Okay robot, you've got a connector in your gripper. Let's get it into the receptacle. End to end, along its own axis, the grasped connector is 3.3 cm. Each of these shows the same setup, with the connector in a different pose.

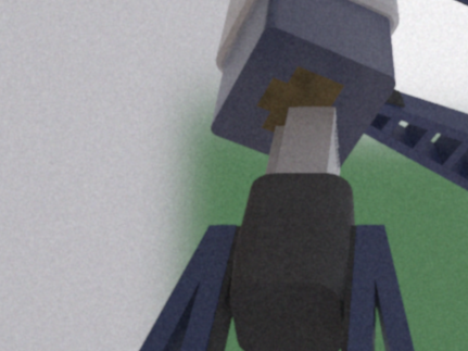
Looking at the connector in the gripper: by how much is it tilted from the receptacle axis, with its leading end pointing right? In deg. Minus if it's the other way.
3.9

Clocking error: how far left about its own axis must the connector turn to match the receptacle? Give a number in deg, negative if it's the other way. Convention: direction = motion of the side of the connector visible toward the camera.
-30.6

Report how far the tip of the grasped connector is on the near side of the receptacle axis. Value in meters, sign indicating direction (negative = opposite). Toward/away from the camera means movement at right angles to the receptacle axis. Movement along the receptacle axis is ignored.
-0.0053

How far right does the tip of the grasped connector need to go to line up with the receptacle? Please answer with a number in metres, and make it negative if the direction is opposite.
-0.0021

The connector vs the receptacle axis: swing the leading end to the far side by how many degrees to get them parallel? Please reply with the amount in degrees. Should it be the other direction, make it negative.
-1.8

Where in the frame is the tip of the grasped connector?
[315, 138]

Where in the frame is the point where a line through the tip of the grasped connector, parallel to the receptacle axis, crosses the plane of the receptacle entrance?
[315, 135]

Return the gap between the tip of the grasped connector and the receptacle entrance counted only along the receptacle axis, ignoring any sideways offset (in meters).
0.0006 m

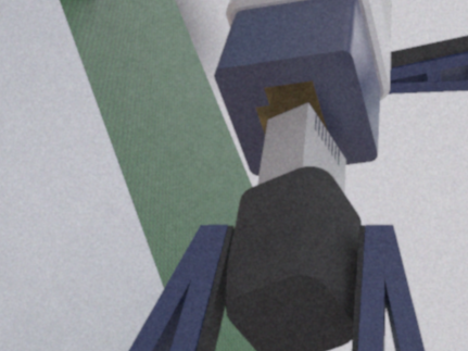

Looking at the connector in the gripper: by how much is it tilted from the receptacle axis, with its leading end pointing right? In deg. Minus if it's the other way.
-2.4

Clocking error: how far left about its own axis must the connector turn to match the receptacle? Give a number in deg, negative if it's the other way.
-14.9

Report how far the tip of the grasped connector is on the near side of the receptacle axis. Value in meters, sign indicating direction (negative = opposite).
-0.0014

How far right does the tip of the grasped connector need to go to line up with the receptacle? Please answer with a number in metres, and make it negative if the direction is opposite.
-0.0019

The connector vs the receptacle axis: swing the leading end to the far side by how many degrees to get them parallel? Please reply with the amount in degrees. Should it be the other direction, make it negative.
-3.1

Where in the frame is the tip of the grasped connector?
[307, 139]

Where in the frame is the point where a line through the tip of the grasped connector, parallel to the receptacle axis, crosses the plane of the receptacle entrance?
[309, 126]

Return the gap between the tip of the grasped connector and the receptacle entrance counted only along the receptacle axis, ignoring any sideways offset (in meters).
0.0029 m

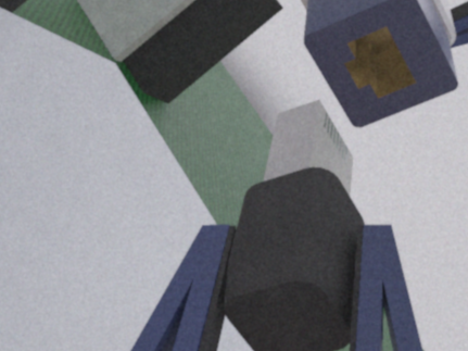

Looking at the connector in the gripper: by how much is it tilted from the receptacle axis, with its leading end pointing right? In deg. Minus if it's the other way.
3.3

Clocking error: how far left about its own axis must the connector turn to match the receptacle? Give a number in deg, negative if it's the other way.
1.7

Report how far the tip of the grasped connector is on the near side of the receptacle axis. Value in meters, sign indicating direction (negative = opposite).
0.0006

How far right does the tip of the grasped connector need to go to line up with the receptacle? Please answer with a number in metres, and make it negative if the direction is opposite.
0.0103

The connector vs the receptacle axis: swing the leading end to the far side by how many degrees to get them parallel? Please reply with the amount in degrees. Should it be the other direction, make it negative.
3.5

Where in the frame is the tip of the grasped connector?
[316, 134]

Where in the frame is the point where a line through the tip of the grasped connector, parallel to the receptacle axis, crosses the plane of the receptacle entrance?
[321, 60]

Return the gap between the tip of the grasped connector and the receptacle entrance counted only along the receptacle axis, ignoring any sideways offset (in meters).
0.0209 m

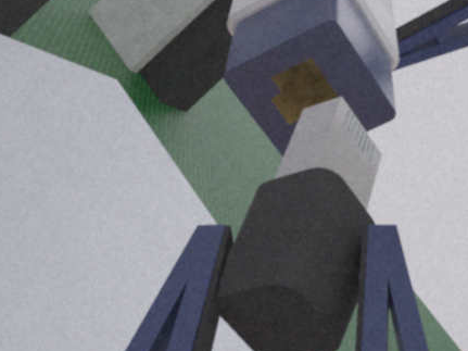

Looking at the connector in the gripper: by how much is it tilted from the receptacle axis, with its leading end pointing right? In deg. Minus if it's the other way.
13.0

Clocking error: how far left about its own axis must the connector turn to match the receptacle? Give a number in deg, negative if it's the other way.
-1.0

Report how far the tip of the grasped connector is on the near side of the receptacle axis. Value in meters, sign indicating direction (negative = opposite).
0.0016

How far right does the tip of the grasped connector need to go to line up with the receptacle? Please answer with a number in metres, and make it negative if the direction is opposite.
-0.0050

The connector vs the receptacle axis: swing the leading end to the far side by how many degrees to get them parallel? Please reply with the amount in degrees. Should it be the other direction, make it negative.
6.7

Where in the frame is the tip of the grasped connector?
[343, 130]

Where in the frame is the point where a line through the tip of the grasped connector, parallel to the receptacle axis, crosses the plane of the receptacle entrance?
[343, 88]

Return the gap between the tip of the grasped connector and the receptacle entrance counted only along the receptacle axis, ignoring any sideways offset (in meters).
0.0112 m
